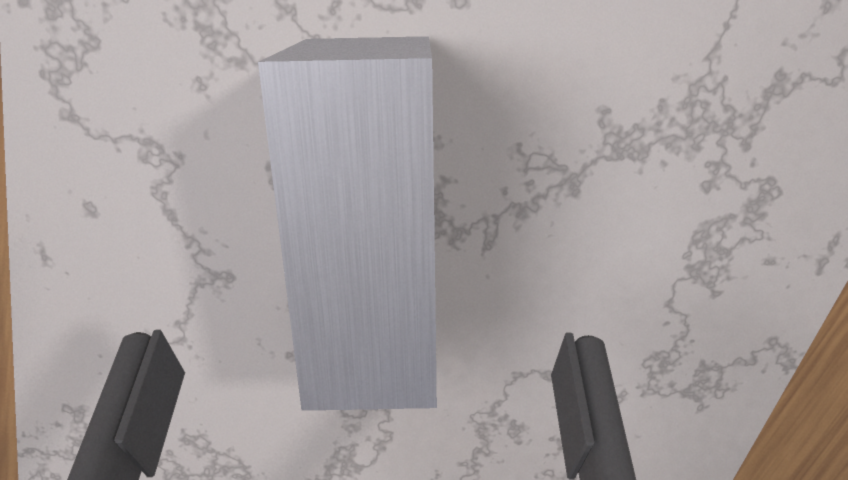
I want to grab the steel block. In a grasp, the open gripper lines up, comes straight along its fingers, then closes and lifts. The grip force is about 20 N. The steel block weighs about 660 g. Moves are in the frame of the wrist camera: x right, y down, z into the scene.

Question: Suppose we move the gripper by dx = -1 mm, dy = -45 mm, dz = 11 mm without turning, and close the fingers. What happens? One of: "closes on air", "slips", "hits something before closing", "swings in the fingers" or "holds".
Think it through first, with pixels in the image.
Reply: Open fingertips: (192, 133) and (541, 137)
Their height above the table: 16 mm
Way in: clear.
The fingers overlap it by 34 mm from their tips.
Width at the pads: 28 mm
Once gripped, the pads press on it head-on.
Weight: about 660 g
Center of mass: (368, 214)
The pads can hold that.
Answer: holds
